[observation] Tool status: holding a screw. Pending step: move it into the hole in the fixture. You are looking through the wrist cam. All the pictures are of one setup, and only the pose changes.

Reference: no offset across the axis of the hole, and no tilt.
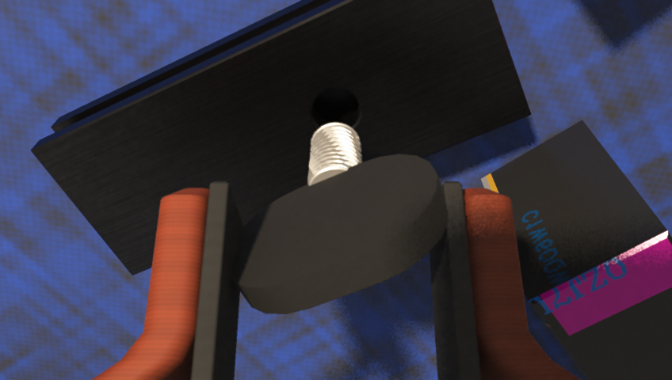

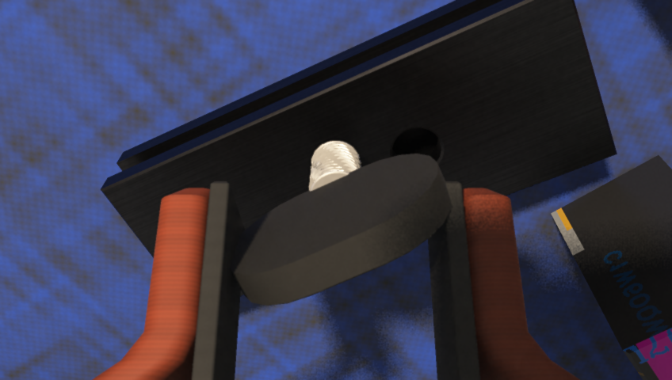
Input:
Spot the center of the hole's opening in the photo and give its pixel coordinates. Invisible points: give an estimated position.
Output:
(416, 151)
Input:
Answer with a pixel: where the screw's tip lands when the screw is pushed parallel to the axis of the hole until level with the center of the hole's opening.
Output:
(336, 144)

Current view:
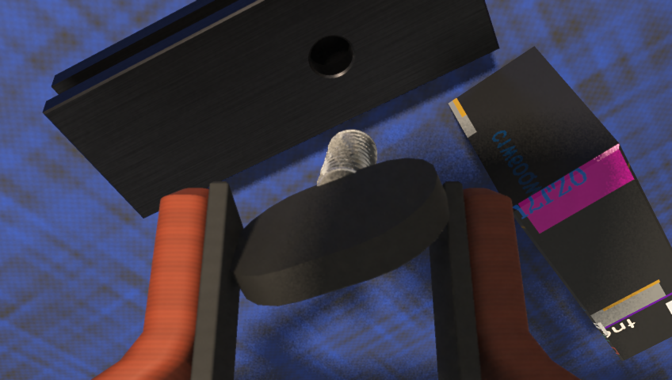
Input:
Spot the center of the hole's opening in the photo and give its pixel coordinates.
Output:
(331, 57)
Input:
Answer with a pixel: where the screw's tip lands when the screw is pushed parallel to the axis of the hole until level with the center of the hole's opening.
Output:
(324, 62)

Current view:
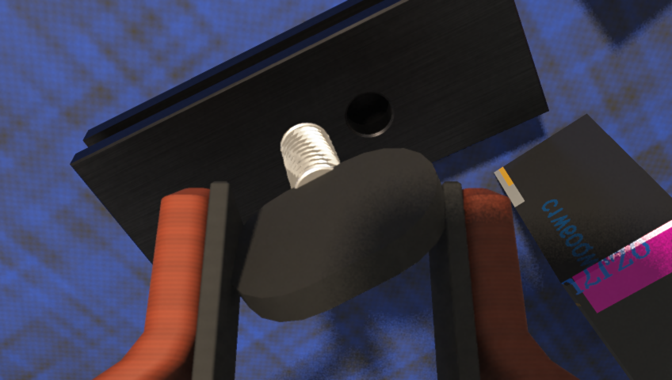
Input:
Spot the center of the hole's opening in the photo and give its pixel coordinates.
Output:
(369, 115)
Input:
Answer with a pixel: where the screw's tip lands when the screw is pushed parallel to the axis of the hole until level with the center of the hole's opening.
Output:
(300, 101)

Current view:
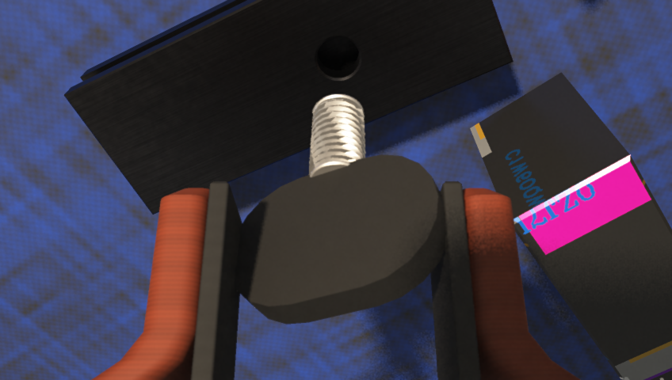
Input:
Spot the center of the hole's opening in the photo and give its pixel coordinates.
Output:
(338, 58)
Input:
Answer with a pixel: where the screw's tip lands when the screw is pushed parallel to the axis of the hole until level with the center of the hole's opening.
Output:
(338, 47)

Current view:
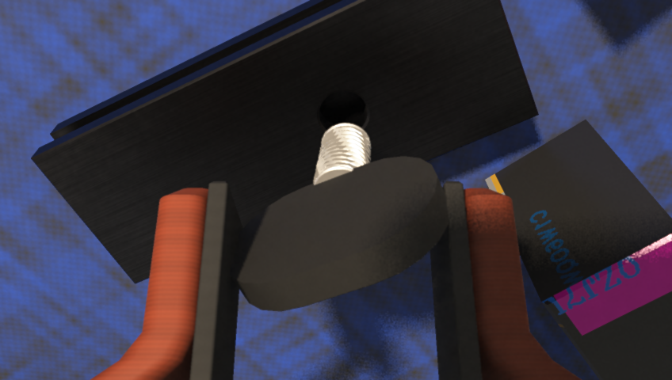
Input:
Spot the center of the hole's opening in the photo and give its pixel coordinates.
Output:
(343, 114)
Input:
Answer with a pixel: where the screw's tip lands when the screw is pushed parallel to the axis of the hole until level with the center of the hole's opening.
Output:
(343, 115)

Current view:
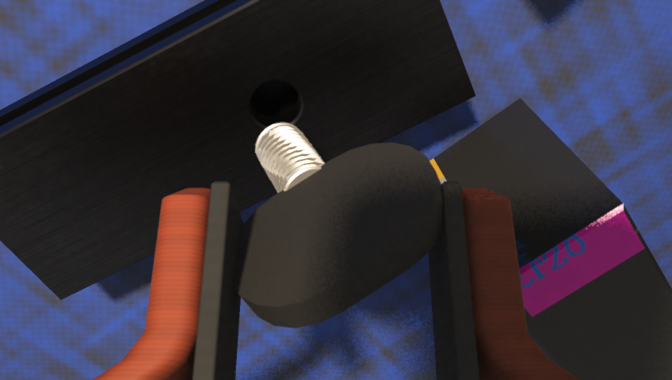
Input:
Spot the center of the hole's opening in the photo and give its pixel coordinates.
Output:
(275, 105)
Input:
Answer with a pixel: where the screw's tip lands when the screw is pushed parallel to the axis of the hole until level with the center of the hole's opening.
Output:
(275, 122)

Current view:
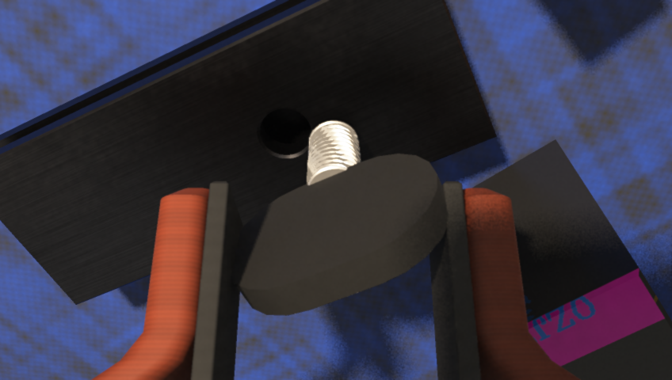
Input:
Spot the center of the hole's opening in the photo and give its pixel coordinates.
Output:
(285, 133)
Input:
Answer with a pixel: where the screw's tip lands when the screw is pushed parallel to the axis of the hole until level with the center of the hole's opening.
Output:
(333, 133)
